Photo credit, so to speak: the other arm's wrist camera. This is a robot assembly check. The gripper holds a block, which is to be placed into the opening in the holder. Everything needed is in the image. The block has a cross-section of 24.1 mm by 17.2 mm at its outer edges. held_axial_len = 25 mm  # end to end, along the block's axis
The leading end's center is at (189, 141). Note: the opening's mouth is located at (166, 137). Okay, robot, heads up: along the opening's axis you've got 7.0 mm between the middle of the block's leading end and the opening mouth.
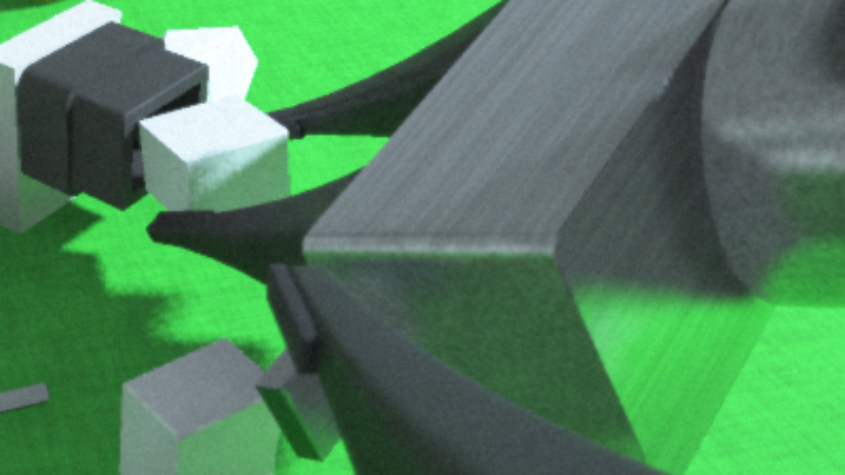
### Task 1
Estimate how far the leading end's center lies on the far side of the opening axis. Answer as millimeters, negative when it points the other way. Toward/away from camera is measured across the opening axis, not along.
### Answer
-1.8
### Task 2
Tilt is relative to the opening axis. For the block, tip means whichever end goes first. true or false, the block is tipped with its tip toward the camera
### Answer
false
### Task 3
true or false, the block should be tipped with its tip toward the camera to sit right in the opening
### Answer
true
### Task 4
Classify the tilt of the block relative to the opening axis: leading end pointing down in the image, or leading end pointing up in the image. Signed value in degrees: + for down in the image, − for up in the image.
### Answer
-9
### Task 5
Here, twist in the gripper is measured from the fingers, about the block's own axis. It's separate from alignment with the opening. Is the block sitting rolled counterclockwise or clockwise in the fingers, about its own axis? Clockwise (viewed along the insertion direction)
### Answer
clockwise
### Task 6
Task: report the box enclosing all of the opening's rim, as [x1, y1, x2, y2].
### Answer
[131, 81, 200, 194]
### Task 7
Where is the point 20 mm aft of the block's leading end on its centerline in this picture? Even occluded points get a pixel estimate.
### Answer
(229, 174)
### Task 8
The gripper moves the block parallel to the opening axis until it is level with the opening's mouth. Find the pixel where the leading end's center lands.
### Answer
(164, 131)
